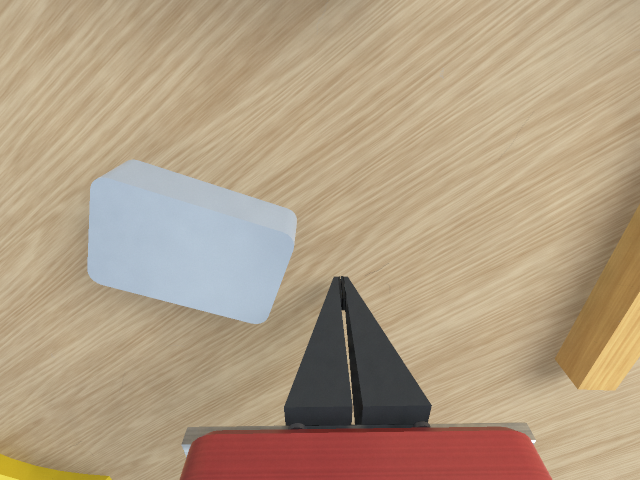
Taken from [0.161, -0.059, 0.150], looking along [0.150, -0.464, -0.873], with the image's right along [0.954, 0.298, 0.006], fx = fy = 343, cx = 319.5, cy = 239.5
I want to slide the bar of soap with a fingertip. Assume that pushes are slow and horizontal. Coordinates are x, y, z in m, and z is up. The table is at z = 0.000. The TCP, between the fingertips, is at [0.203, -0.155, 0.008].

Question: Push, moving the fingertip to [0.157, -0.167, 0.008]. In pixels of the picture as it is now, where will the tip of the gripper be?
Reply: [248, 278]

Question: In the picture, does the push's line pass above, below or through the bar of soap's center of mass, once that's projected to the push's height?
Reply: Below it

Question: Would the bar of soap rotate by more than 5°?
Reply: Yes.

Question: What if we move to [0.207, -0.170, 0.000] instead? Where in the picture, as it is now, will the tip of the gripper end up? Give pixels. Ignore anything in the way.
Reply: [338, 296]

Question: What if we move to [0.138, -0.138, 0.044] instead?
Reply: [194, 263]

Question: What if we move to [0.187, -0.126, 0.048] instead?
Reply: [331, 276]
